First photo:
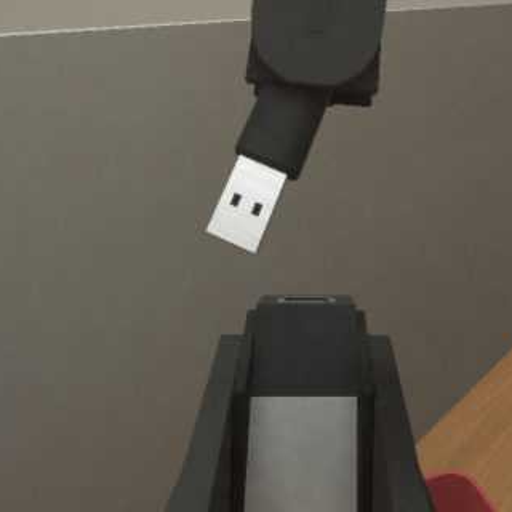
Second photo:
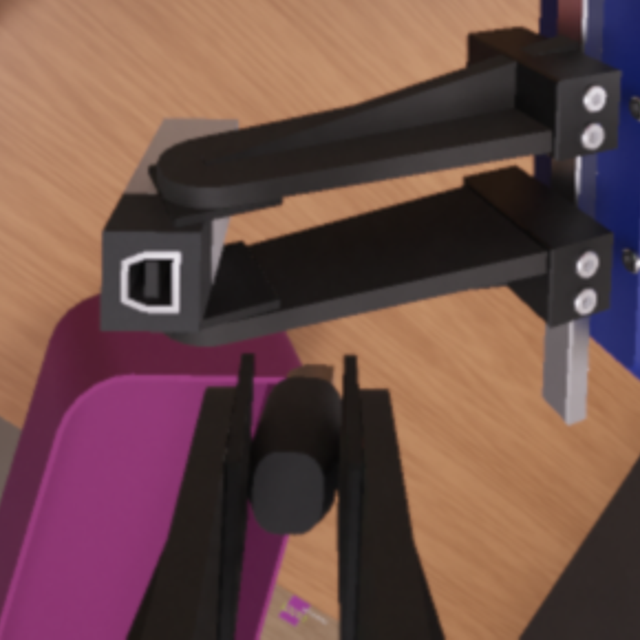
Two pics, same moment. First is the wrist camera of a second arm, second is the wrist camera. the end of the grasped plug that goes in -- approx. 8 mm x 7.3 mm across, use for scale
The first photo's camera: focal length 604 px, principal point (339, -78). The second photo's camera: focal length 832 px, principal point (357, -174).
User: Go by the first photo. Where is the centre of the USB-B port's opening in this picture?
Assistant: (306, 299)
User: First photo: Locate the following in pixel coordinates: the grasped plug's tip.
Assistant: (232, 244)
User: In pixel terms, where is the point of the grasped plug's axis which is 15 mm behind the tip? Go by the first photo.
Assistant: (273, 148)
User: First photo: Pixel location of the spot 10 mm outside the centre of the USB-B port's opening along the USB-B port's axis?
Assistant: (308, 239)
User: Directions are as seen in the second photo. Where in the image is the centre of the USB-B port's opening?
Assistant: (150, 282)
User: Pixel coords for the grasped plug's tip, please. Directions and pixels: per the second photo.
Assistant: (310, 391)
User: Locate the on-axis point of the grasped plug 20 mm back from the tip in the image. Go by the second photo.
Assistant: (299, 441)
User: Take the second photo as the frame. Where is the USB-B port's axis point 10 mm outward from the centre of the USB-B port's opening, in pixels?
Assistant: (135, 320)
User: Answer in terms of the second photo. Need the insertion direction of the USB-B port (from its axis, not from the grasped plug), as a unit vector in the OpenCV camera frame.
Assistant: [-0.01, -0.06, 1.00]
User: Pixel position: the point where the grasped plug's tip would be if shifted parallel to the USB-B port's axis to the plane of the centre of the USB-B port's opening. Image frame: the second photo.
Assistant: (313, 351)
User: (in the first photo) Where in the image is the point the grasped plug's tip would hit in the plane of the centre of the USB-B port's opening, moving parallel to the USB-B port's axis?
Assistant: (226, 319)
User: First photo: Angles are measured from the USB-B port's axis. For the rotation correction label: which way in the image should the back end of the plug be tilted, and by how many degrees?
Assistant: Left, 21.1°
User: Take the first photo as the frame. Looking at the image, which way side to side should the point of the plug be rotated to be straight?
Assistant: Right
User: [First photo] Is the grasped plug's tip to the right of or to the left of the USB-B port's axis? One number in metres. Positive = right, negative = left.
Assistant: -0.0129
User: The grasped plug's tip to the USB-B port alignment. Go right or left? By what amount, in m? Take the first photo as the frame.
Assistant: 0.0129 m right
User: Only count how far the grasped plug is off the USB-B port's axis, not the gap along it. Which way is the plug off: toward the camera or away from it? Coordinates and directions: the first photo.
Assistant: Toward the camera, 27.5 mm.
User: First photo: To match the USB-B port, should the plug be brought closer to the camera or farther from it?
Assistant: Farther
